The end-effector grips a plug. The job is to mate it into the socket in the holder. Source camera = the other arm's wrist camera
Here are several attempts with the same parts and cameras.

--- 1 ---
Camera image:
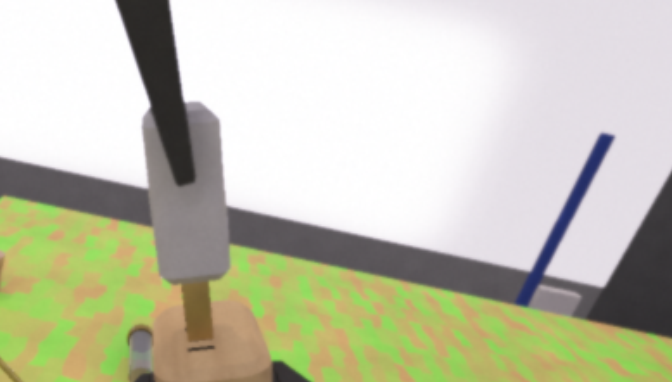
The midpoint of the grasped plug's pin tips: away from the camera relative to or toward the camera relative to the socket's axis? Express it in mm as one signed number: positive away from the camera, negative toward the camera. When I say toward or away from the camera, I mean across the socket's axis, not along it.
0
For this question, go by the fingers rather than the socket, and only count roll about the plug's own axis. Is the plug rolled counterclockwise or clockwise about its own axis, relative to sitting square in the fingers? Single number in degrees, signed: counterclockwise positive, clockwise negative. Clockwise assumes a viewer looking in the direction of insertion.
0
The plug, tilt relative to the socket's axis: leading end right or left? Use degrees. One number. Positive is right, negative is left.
0
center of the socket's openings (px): (199,337)
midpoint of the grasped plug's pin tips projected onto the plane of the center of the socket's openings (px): (199,337)

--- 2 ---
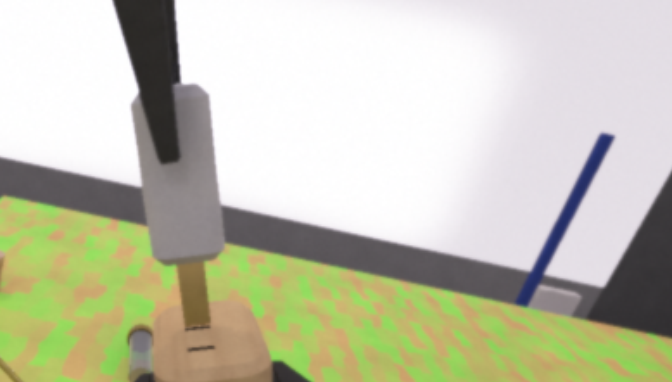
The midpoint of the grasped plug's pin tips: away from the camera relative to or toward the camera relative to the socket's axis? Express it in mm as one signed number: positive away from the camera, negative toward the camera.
0
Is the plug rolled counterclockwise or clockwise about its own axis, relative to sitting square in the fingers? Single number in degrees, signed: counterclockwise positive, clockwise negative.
3
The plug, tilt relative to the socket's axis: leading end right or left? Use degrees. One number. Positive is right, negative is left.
1
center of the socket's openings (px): (199,337)
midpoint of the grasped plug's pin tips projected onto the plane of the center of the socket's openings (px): (199,337)

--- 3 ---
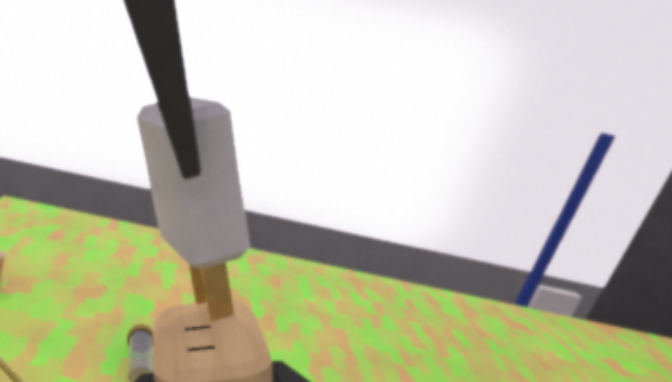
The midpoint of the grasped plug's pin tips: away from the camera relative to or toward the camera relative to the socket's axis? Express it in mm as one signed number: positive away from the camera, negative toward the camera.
13
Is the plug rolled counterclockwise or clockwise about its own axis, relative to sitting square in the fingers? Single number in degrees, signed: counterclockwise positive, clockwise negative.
13
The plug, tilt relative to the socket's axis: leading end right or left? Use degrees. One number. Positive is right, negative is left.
5
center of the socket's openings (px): (199,337)
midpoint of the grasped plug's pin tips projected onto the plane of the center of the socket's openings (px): (215,317)

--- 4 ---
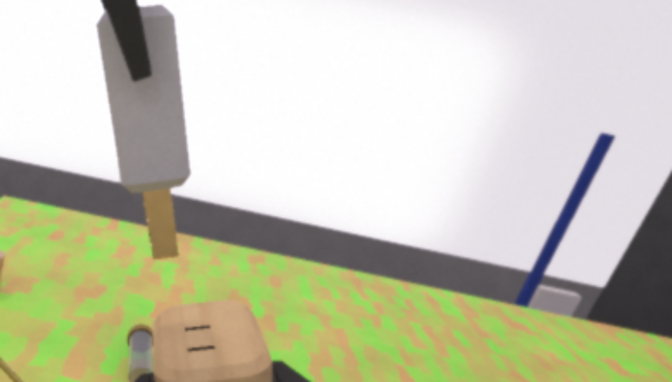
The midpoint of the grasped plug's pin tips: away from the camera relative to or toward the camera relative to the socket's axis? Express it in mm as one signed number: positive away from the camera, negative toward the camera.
10
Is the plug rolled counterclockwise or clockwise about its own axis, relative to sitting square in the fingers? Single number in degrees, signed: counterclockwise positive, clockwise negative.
0
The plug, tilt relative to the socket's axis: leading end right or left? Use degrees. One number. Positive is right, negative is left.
1
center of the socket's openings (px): (199,337)
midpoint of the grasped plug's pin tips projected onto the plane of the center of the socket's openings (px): (172,324)

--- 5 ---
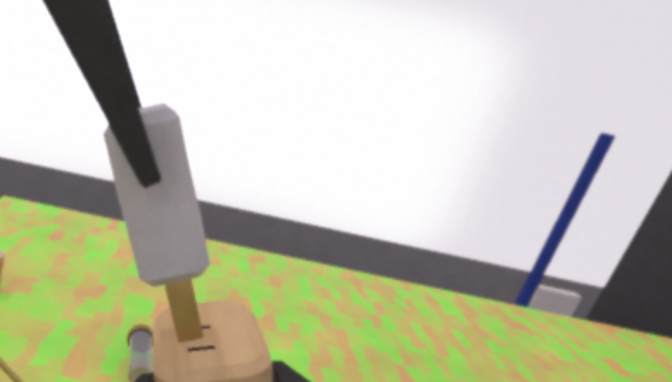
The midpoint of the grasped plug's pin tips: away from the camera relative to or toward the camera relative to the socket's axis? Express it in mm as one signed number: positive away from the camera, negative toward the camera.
0
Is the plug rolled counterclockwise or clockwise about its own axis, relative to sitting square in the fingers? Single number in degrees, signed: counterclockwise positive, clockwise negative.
0
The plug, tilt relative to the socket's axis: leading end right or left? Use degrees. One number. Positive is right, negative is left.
6
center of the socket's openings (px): (199,337)
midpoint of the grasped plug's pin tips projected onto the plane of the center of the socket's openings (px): (190,338)

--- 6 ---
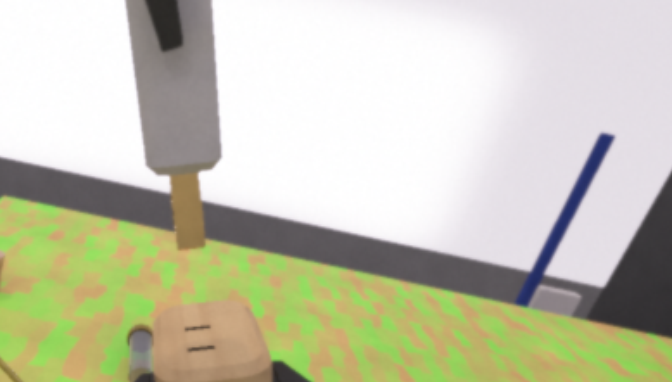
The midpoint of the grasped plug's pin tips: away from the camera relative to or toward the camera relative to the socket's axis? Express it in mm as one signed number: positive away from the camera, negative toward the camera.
0
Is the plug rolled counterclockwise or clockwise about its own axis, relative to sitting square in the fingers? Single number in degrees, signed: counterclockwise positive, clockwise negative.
0
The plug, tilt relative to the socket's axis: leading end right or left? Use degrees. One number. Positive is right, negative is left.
0
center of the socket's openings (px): (199,337)
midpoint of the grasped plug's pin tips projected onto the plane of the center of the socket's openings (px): (199,337)
